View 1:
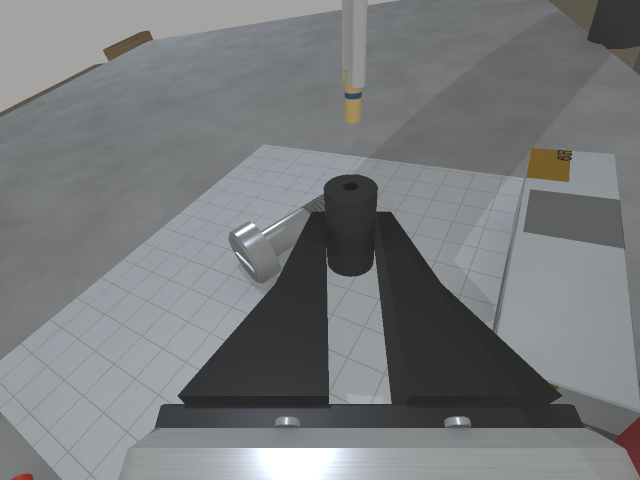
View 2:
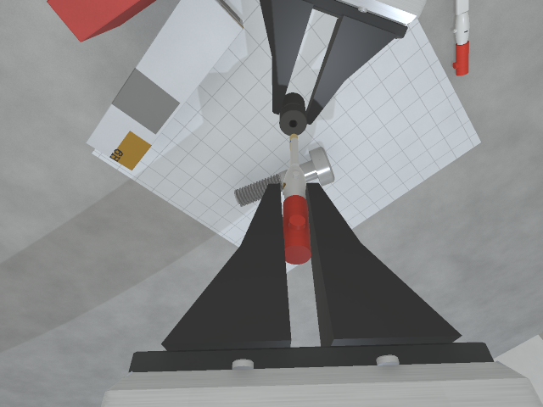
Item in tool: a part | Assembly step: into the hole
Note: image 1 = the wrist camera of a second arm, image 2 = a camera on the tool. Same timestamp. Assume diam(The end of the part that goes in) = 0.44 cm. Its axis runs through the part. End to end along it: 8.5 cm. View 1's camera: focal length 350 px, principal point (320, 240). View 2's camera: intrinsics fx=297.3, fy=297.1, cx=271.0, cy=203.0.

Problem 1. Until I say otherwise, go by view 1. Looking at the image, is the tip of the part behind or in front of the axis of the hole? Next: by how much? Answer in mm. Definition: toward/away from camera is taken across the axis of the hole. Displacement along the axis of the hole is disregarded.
1.5 mm in front
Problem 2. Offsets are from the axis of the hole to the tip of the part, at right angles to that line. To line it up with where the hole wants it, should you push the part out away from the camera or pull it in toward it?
Push out
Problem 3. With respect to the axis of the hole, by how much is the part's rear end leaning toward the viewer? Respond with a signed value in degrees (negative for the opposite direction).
-0.3
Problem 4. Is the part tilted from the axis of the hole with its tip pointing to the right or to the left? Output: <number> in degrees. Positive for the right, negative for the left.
-0.3
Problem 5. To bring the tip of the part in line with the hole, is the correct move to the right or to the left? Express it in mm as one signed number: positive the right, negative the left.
-0.6
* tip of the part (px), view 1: (352, 120)
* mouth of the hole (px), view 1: (350, 186)
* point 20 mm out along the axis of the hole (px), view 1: (350, 123)
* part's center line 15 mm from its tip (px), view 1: (353, 60)
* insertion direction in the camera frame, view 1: [0.05, 0.78, 0.62]
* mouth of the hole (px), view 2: (293, 123)
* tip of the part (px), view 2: (293, 137)
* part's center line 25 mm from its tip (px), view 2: (294, 160)
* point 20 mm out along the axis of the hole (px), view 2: (293, 138)
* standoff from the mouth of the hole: 21.4 mm
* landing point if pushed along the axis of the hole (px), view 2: (293, 121)
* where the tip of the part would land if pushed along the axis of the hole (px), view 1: (352, 188)
